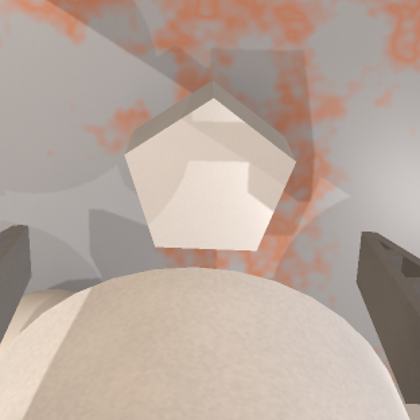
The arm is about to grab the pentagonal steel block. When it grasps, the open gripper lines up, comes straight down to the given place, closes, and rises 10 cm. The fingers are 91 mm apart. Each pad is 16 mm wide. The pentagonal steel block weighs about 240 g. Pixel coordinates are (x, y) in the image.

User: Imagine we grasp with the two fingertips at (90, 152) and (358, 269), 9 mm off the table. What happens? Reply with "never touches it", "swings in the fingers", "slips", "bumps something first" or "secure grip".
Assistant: secure grip
